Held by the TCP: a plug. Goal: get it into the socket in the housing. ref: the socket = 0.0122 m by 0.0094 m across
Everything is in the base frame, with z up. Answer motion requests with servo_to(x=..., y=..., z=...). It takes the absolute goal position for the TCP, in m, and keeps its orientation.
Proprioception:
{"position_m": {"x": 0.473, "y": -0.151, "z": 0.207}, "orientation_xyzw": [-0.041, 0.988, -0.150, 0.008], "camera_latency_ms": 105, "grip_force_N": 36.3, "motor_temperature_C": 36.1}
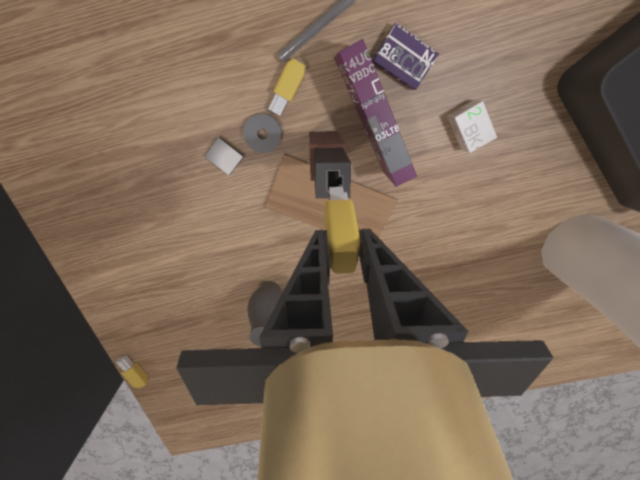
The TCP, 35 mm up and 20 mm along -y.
servo_to(x=0.473, y=-0.171, z=0.242)
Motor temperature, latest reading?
36.1 C
